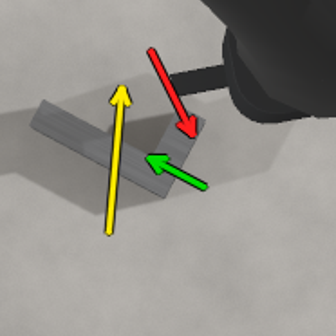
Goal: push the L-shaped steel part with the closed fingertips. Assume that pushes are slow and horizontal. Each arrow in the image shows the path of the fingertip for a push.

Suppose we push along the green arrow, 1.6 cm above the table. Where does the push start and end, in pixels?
From (204, 187) to (149, 158)

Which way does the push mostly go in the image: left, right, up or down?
left

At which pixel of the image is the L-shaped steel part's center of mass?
(125, 147)

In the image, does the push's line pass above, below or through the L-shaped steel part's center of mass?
Through it

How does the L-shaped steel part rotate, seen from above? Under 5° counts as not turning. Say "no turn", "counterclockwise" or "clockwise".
no turn
